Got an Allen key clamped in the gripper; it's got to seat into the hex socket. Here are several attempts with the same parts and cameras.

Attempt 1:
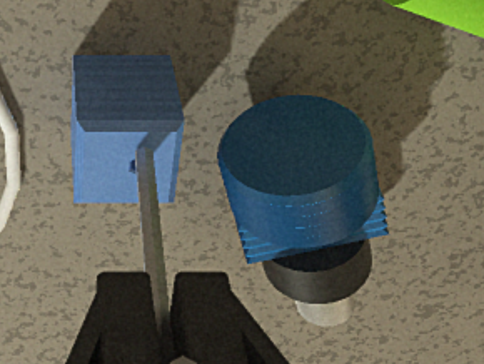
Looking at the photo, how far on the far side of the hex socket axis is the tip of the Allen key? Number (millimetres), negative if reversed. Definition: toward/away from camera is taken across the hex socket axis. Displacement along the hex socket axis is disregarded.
-3.7

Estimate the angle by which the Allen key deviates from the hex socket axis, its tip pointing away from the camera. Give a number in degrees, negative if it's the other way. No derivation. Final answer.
-3.2
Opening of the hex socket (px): [140, 166]
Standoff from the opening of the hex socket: 0.3 mm

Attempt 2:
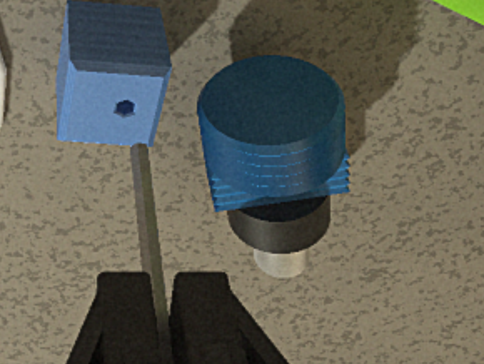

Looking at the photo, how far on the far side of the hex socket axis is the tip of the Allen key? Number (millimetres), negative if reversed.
-0.3

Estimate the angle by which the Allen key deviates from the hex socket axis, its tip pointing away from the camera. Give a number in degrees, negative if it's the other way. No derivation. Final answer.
-3.8
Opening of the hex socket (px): [125, 108]
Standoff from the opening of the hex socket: 12.0 mm

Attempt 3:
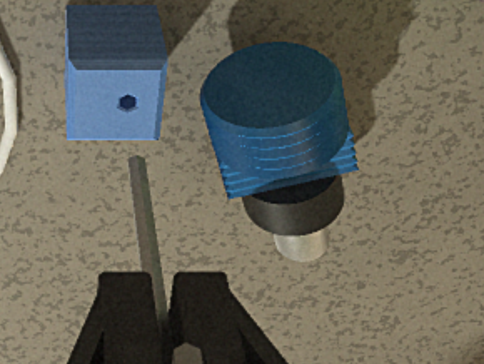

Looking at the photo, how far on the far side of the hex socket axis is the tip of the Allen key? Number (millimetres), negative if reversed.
0.0

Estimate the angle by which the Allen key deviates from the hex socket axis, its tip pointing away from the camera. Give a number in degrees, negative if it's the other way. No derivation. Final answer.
0.0
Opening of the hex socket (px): [128, 103]
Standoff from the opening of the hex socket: 17.5 mm

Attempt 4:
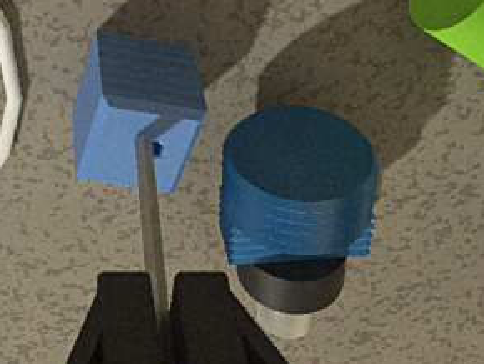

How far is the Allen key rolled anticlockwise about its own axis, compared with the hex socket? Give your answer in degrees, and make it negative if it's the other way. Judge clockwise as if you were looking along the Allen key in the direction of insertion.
11.7

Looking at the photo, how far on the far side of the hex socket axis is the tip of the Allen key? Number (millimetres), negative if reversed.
-3.4

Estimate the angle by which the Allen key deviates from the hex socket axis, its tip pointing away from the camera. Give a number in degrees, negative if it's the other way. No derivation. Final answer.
-8.6
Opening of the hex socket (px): [153, 150]
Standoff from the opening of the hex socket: 0.4 mm

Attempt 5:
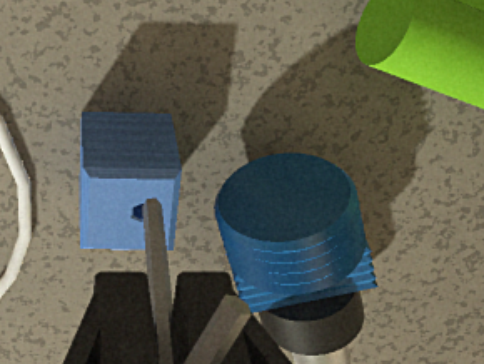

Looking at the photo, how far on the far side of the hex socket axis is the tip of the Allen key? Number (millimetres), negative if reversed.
-8.3

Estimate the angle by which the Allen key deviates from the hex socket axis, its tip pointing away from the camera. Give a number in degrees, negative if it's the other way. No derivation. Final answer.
10.4
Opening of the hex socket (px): [141, 212]
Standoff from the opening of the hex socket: 7.8 mm

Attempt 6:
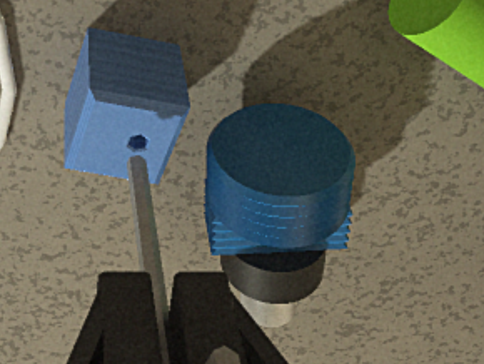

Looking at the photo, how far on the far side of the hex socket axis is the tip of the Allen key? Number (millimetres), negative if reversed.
-1.7

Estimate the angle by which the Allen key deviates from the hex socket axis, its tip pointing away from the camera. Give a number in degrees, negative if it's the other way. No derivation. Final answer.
0.5
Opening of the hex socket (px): [138, 143]
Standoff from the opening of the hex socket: 6.6 mm
